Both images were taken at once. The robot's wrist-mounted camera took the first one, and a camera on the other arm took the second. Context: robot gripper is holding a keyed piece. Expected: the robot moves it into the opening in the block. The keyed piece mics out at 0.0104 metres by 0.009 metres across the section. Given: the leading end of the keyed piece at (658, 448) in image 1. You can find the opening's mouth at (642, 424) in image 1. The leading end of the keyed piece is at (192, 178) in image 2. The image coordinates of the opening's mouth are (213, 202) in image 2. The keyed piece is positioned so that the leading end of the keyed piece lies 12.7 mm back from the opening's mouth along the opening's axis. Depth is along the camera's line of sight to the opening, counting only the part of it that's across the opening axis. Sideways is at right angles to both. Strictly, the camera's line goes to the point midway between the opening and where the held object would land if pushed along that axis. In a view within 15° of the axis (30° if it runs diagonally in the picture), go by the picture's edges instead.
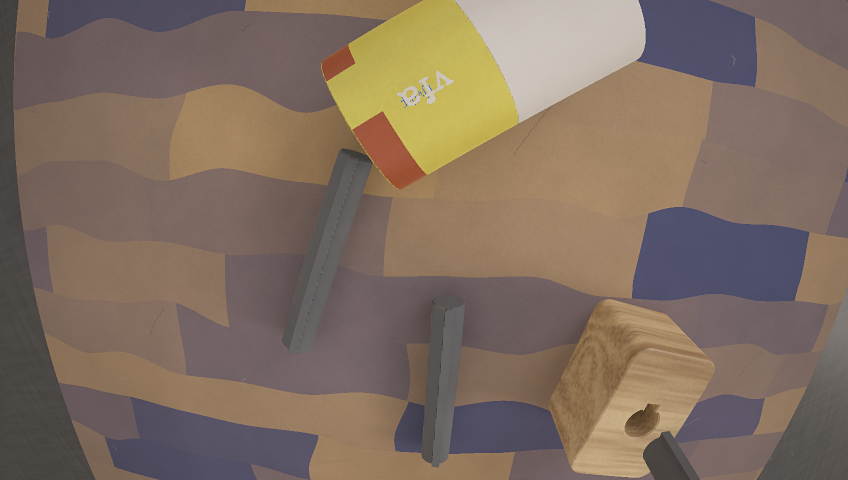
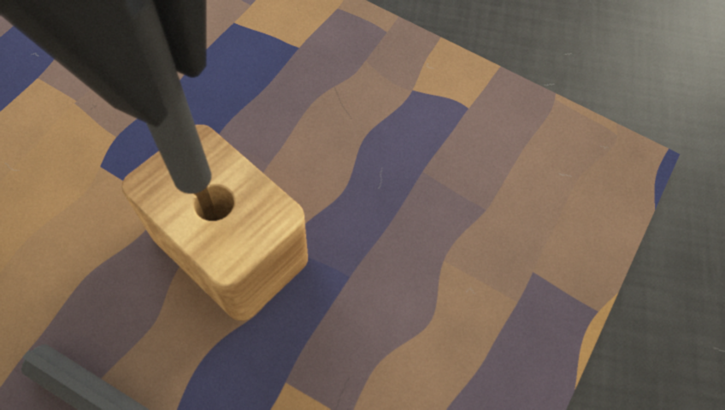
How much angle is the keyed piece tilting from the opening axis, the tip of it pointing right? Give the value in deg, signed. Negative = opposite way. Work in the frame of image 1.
0

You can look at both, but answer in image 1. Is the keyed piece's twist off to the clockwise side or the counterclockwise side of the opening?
counterclockwise

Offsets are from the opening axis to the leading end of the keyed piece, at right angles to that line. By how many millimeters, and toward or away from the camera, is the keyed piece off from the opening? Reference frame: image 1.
2.8 mm toward the camera.

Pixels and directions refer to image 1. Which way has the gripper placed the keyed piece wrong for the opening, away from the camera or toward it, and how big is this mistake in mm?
Toward the camera, 2.8 mm.
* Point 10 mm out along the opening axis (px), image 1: (656, 448)
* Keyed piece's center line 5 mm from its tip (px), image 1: (666, 461)
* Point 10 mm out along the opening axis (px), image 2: (206, 183)
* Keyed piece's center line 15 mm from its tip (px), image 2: (179, 144)
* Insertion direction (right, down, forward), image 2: [-0.04, 0.46, 0.89]
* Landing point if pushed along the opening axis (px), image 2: (202, 202)
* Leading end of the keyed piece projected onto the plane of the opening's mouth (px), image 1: (640, 417)

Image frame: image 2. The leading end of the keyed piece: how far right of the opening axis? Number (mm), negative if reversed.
-2.6
